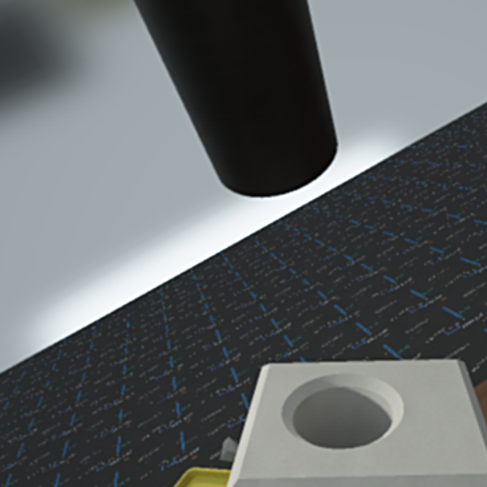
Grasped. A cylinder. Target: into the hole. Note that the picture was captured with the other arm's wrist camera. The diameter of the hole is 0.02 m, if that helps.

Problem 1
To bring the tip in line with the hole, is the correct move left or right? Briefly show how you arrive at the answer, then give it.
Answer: Tip at (276, 153), hole at (342, 407)
Gap along the axis ≈ 48.2 mm
Pushed straight in, it lands at (300, 403)
Its miss has a component of 42.2 px left
Scale that way ≈ 5.07 px/mm
Offset = 42.2 / 5.07 = 8.3 mm
=> Right

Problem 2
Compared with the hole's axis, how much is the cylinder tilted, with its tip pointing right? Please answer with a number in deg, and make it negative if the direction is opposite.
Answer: 10

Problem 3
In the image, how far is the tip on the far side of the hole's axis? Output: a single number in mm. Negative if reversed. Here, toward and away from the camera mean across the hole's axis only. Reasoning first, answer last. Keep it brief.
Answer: Tip at (276, 153), hole at (342, 407)
Gap along the axis ≈ 48.2 mm
Pushed straight in, it lands at (300, 403)
Its miss has a component of 7.4 px away from the camera
Scale that way ≈ 3.07 px/mm
Offset = 7.4 / 3.07 = 2.4 mm
=> 2.4

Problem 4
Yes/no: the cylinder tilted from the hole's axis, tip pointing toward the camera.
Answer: No

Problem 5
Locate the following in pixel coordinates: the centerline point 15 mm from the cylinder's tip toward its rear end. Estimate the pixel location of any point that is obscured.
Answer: (245, 62)

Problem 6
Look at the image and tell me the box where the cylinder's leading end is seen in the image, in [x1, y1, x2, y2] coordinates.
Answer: [216, 114, 337, 197]

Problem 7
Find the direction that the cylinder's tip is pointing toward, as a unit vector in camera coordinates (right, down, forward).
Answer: [0.15, 0.55, 0.82]

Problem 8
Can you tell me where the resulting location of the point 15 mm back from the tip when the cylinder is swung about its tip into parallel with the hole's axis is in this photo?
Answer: (266, 45)

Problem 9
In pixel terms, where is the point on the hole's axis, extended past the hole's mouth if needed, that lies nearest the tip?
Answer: (330, 153)
